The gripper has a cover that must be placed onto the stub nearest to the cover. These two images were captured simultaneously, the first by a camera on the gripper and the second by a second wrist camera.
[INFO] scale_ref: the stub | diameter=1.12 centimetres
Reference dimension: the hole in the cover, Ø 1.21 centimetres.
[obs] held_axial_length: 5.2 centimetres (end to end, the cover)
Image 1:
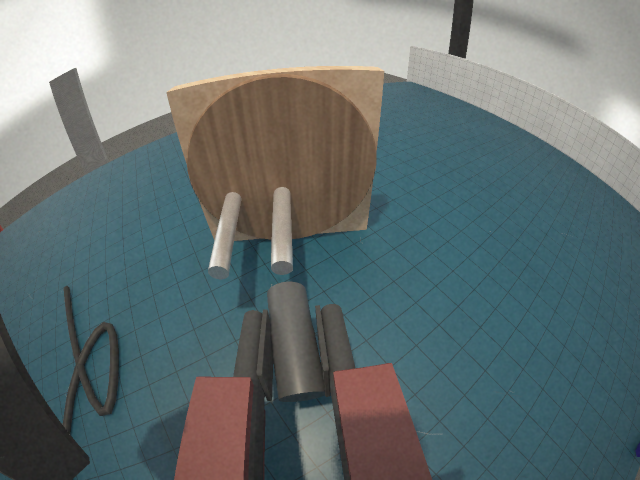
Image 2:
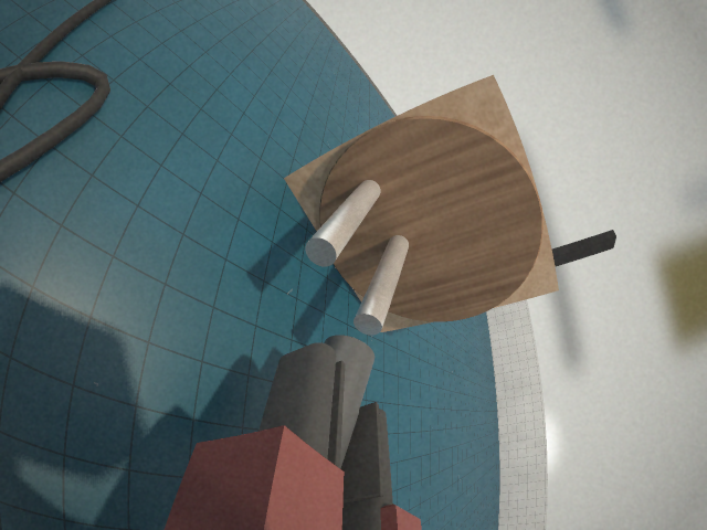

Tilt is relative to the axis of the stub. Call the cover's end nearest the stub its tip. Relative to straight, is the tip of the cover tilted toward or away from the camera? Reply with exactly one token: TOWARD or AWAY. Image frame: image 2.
TOWARD

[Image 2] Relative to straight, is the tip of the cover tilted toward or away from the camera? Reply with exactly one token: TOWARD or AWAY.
TOWARD

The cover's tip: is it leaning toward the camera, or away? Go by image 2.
toward

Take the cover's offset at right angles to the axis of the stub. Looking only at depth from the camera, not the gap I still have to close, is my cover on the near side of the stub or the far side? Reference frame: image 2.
It's on the far side.

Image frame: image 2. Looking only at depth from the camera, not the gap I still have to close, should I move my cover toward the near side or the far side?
Toward the near side.

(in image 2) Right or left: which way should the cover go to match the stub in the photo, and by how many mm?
Right, 3 mm

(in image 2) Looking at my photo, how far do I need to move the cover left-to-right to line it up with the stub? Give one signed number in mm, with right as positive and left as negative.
+3 mm
